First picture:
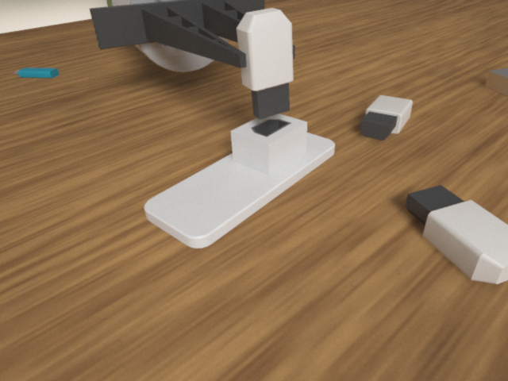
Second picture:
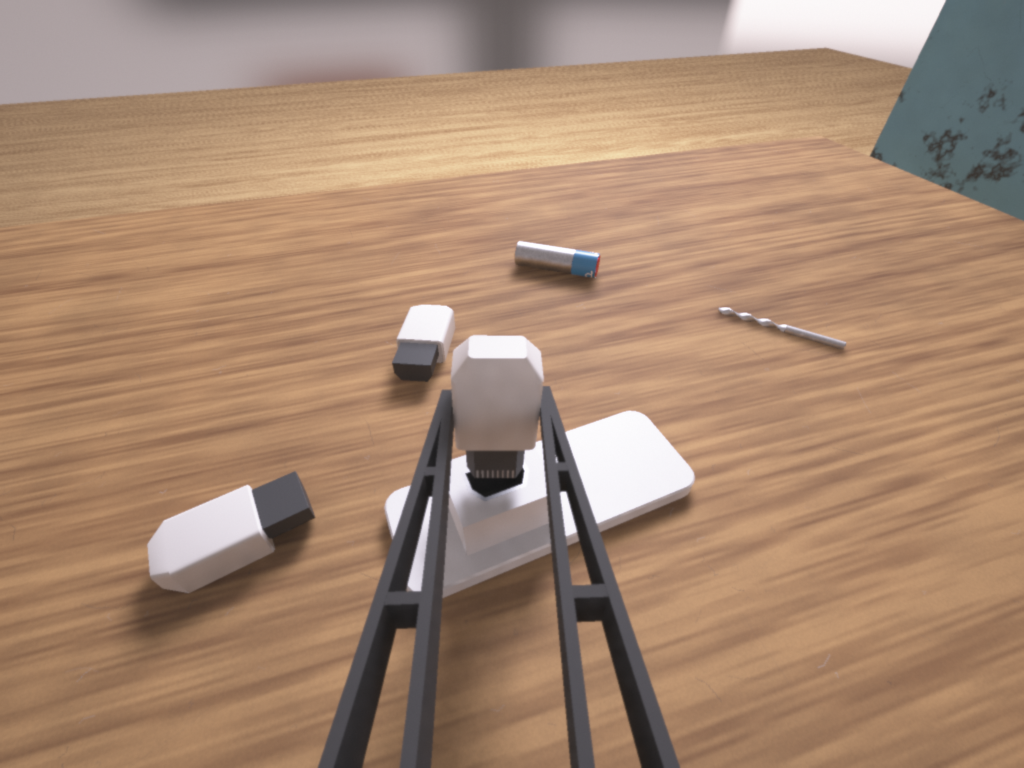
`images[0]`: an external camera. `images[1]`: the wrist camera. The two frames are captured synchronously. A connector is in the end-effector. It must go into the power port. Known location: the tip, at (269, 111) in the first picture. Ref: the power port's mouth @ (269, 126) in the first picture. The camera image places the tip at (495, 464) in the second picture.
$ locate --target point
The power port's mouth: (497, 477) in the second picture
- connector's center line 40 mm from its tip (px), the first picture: (264, 29)
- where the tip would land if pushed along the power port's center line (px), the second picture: (495, 478)
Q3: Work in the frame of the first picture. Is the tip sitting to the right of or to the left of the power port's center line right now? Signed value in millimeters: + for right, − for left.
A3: 0
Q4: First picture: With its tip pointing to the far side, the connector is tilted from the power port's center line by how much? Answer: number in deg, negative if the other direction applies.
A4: 1
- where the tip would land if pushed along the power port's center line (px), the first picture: (270, 125)
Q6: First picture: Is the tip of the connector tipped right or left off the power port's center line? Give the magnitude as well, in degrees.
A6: right, 2°
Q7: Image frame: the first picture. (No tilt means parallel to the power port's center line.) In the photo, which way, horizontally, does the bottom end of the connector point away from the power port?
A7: Right
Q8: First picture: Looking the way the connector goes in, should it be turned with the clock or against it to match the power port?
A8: Against it
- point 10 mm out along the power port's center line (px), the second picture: (496, 458)
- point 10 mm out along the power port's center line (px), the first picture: (269, 108)
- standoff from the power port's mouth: 8 mm
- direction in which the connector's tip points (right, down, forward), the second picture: [-0.04, 0.72, 0.70]
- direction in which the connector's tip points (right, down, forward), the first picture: [0.08, 0.82, 0.57]
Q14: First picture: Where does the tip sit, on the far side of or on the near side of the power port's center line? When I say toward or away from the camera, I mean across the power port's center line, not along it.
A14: far side
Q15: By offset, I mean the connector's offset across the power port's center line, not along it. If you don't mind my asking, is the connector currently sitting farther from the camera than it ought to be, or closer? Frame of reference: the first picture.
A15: farther
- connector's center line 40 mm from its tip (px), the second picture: (497, 369)
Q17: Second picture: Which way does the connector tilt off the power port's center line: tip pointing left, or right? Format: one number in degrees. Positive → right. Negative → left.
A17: -2
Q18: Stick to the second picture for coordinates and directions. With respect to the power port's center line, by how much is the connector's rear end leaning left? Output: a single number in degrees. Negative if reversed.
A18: -2
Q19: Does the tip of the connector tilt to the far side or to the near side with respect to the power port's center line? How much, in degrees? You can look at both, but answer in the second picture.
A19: 0°
